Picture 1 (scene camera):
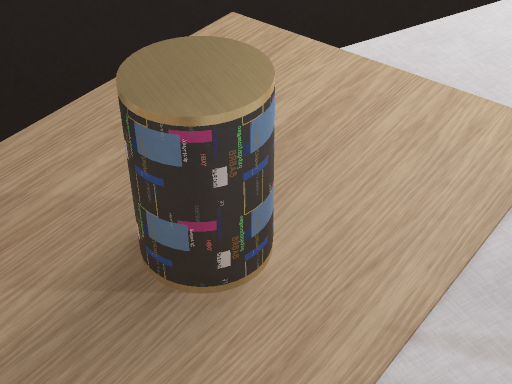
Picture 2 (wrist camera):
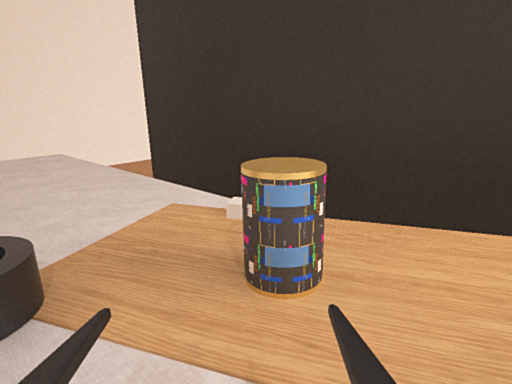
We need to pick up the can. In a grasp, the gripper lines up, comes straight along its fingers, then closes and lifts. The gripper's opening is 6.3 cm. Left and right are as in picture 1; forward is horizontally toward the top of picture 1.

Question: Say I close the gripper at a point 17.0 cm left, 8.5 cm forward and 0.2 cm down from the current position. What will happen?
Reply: A finger hits the can on the way in.
